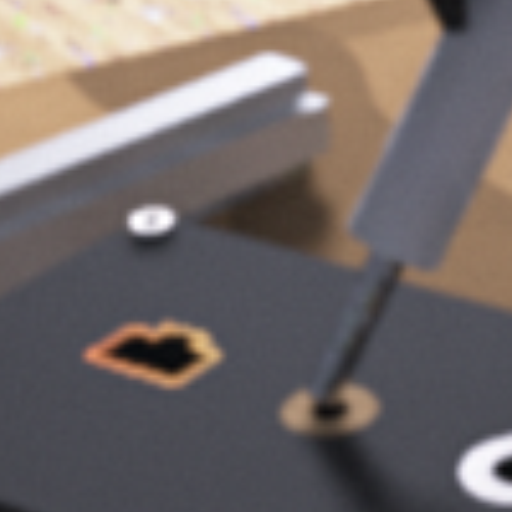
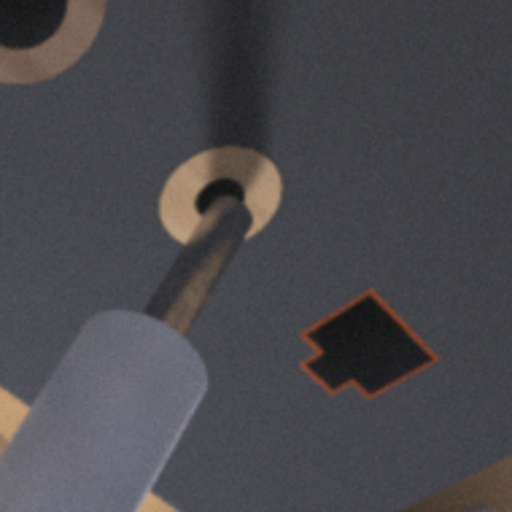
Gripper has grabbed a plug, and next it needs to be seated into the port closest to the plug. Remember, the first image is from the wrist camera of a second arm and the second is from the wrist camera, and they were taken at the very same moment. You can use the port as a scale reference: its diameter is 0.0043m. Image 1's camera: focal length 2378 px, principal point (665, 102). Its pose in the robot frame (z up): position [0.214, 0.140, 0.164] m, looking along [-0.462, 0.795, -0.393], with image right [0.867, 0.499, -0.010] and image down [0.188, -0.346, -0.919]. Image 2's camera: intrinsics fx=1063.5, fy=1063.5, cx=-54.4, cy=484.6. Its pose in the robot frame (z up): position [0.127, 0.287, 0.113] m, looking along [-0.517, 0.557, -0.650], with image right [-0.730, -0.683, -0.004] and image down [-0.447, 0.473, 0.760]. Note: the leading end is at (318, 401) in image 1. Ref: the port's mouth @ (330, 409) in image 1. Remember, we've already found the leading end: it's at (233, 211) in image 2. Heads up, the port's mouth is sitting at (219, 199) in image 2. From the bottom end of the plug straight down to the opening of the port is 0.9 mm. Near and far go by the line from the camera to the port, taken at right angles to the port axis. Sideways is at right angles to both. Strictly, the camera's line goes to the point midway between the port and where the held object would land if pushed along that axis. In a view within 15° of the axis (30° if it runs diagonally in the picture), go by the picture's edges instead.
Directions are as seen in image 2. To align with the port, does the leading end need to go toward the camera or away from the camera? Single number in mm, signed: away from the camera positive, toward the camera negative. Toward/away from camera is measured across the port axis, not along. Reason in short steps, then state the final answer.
Image 2: leading end at (233, 211), port at (219, 199)
Image 1: leading end at (318, 401), port at (330, 409)
Let g be the gap along the axis, d the offset away from image 2's camera, and s the offset to the right in image 2
s ≈ 0.8 mm
In image 2 it looks 1.3 mm out along the axis: 0.6 g + 0.8 d - 0.01 s = 1.3
In image 1 it looks 1.0 mm out along the axis: 0.87 g + 0.44 d - 0.23 s = 1.0
Solving: g = 0.9 mm, d = 1.0 mm
So: -1.0
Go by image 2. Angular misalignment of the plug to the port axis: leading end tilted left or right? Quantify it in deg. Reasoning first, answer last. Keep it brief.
Leading end at (233, 211)
30 mm back along its center line: (71, 478)
If it were straight, that would be at (311, 481)
The difference has a component of 231.8 px left
At about 14.76 px/mm, that's 231.8 / 14.76 = 15.7 mm
Its back end leans asin(15.7 / 30) = 32° that way, so its leading end points right
So: right, 32 degrees
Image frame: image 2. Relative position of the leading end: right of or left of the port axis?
right
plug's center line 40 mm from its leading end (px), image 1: (483, 60)
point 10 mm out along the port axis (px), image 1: (323, 325)
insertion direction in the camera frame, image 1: [0.01, 0.92, 0.39]
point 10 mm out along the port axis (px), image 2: (240, 274)
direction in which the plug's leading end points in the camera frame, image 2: [0.50, -0.75, 0.43]
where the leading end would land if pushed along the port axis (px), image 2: (231, 205)
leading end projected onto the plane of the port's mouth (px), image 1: (319, 408)
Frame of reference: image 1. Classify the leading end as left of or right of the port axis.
left
